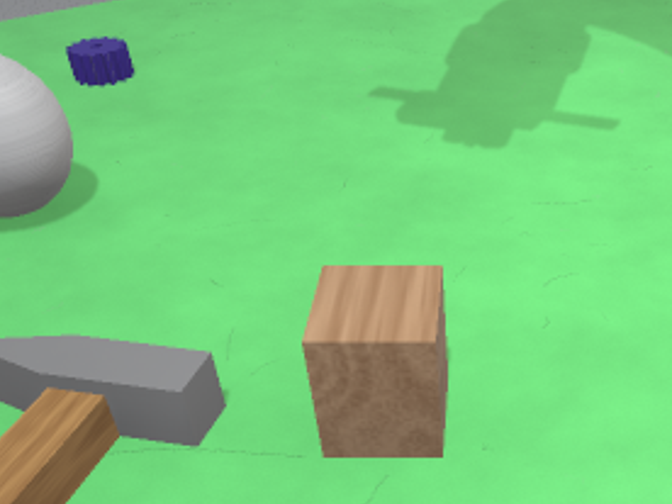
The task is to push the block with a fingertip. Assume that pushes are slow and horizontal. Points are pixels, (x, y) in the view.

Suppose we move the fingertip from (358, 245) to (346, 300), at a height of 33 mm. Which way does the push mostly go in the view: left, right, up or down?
down

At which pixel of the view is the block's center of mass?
(382, 361)

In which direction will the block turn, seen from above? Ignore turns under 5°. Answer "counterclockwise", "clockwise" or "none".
counterclockwise
